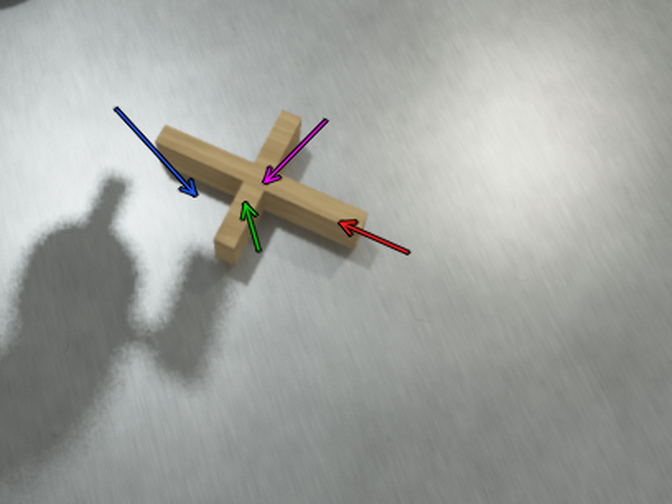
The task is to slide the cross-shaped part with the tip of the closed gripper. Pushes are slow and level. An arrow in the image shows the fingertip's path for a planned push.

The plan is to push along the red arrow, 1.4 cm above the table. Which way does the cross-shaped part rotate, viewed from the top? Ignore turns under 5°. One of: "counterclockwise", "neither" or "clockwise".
neither
